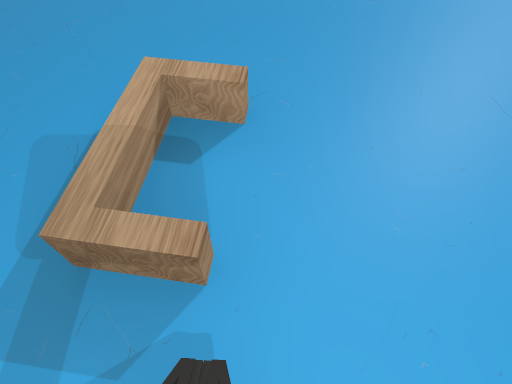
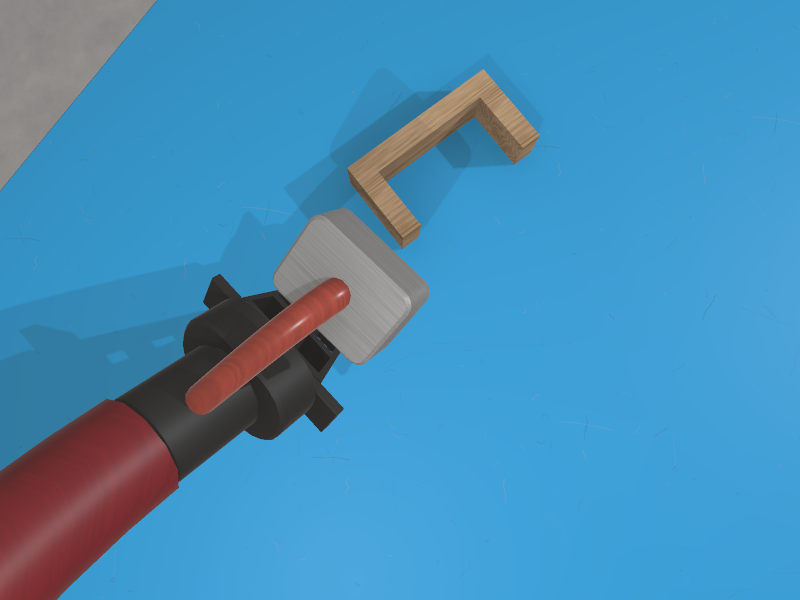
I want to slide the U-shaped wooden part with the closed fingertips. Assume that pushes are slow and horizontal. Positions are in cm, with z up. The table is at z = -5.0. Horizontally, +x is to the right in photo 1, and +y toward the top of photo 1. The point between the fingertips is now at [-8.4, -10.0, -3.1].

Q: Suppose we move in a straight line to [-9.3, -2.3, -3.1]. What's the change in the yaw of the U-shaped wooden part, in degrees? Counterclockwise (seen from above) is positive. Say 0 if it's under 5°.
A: 12
